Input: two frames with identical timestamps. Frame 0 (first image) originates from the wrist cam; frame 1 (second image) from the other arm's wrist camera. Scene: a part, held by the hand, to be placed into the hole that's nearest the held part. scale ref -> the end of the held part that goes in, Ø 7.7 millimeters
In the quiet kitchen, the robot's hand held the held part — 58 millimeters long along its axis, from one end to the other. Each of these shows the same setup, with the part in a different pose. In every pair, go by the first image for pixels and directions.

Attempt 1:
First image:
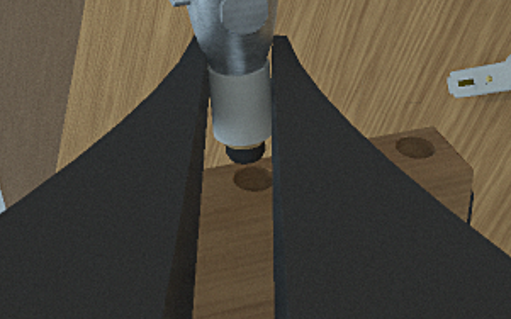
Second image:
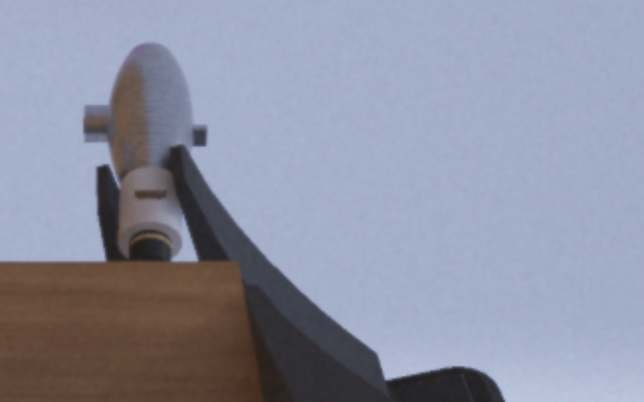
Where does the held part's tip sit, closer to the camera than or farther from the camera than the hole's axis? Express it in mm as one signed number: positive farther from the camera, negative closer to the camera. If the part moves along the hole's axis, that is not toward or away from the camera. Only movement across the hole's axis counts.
-2.0

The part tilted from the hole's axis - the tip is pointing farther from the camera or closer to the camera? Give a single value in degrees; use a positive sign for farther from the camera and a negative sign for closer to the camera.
-6

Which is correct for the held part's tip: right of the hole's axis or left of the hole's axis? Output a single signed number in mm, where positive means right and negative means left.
-1.6
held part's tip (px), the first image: [246, 155]
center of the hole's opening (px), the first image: [254, 177]
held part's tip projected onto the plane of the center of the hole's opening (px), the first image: [245, 184]
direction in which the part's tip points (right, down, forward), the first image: [0.07, 0.94, 0.32]

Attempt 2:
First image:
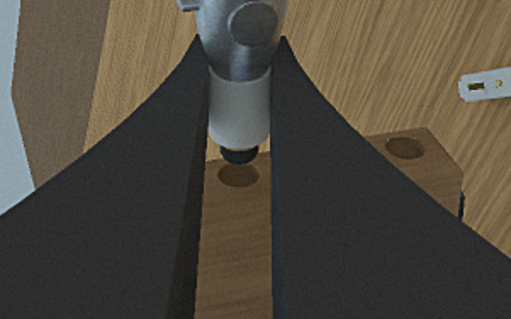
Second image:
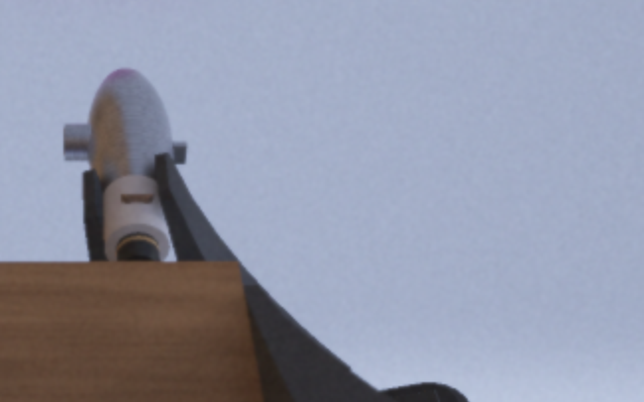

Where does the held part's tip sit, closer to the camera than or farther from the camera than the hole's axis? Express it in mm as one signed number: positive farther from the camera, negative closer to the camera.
0.0

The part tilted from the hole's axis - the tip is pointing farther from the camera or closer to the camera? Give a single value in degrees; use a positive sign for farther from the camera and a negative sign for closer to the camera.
0

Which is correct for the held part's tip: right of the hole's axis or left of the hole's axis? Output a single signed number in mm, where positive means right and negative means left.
0.0
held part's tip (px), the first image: [239, 154]
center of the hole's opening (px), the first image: [238, 173]
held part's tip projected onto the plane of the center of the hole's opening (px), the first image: [238, 173]
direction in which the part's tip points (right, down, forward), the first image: [-0.02, 0.91, 0.41]

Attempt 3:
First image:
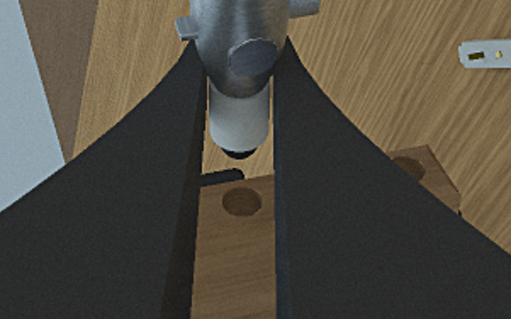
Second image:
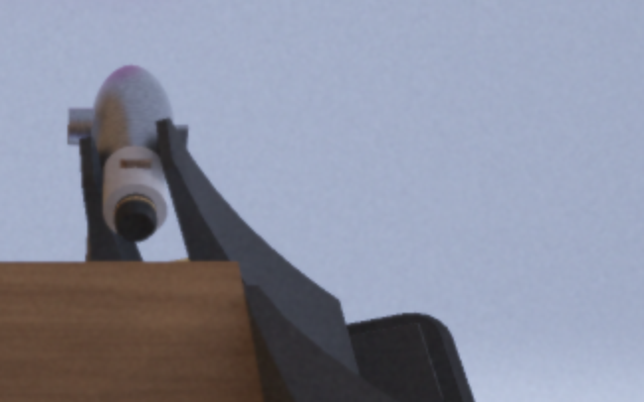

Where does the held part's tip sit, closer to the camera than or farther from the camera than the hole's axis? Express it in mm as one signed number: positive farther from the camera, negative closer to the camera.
4.4

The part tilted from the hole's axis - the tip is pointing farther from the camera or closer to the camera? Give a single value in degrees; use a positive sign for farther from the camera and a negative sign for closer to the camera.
8

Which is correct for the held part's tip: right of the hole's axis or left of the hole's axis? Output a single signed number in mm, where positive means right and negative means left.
-0.8
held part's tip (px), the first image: [239, 146]
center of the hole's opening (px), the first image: [242, 200]
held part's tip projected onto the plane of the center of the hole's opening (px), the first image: [238, 185]
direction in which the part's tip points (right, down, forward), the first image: [-0.02, 0.78, 0.63]

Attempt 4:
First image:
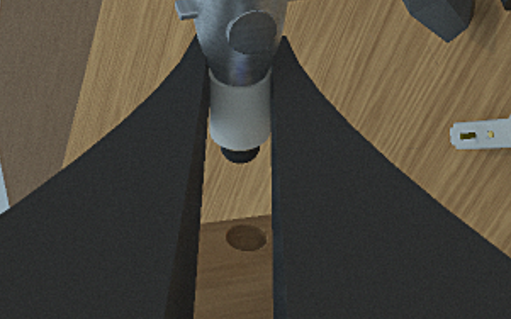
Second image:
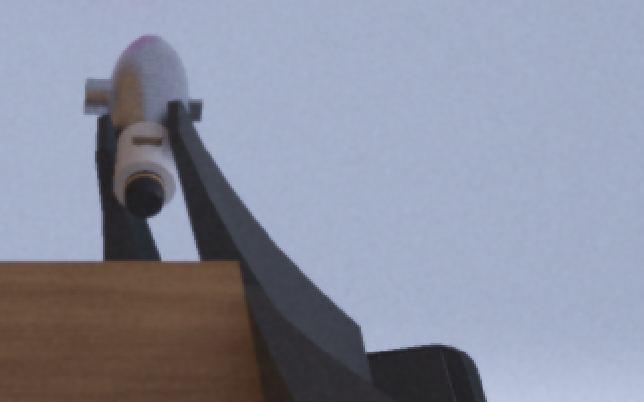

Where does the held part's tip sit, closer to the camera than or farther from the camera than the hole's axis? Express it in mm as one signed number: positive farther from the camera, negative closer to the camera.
3.0

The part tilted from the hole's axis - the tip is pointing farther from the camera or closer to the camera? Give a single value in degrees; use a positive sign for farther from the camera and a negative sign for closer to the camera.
4

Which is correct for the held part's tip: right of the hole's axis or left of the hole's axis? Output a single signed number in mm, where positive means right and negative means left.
-2.5
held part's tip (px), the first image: [240, 153]
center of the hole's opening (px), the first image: [246, 236]
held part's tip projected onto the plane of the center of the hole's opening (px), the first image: [235, 226]
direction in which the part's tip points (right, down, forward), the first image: [-0.01, 0.88, 0.47]
